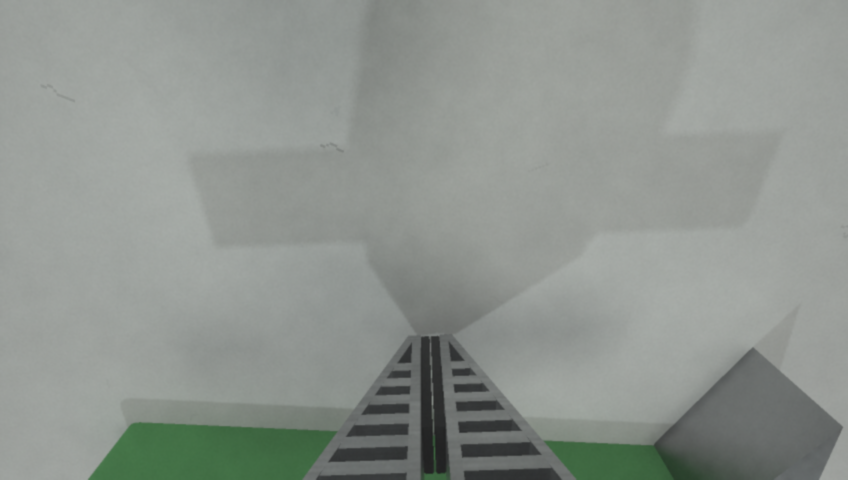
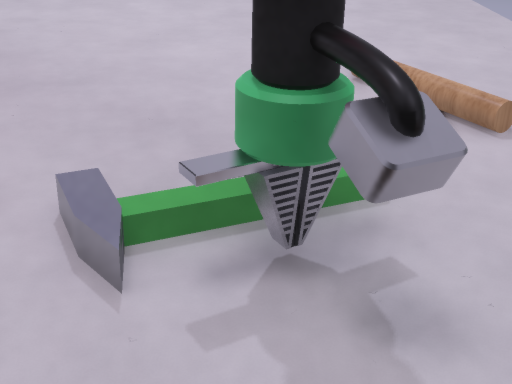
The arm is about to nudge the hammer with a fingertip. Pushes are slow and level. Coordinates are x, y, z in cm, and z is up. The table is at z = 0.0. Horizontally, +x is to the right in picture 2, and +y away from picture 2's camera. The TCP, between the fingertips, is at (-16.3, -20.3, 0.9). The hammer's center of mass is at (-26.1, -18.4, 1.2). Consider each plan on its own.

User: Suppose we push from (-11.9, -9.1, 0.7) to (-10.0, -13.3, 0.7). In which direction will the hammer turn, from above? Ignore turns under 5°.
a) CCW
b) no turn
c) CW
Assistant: c

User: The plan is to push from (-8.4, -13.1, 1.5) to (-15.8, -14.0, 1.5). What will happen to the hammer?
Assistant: It slides, and turns counterclockwise by about 10° (seen from above).

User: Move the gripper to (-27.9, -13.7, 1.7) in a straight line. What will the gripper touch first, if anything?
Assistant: The hammer

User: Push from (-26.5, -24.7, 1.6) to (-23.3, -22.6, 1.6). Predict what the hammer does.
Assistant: It slides, and turns counterclockwise by about 25° (seen from above).

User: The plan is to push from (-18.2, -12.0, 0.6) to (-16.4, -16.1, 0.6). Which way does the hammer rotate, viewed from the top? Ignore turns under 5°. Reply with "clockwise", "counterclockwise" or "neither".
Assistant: clockwise

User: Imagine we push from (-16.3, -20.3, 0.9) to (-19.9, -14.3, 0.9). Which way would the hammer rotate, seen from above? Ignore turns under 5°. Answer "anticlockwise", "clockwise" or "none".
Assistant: anticlockwise

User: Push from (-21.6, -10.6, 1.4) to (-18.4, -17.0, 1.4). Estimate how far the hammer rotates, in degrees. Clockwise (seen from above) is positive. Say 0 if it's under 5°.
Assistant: 24

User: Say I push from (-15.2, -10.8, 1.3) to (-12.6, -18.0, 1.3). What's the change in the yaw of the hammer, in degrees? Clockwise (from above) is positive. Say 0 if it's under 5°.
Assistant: 28

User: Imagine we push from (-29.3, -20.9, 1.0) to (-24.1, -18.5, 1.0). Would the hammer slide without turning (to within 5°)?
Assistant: No

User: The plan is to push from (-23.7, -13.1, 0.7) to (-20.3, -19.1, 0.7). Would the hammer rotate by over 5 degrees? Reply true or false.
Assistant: true

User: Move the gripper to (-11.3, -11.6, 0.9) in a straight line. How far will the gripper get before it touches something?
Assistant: About 5.8 cm

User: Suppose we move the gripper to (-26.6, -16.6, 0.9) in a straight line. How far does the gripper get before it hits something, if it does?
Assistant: About 4.9 cm
